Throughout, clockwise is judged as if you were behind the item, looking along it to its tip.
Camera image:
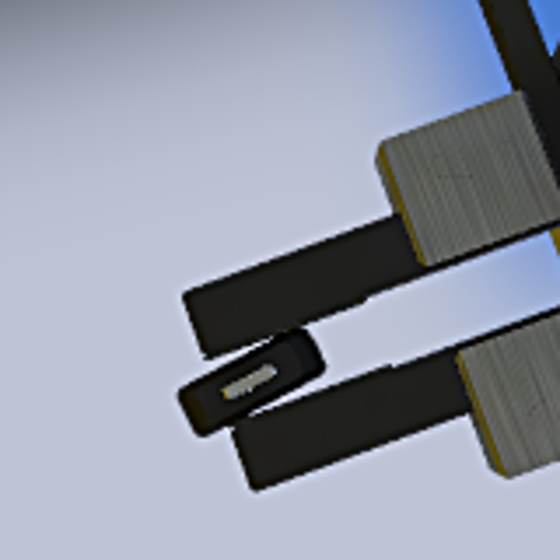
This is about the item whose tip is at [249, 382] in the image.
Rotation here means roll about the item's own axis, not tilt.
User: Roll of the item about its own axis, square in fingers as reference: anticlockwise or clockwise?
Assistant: clockwise
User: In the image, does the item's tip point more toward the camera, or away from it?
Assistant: toward
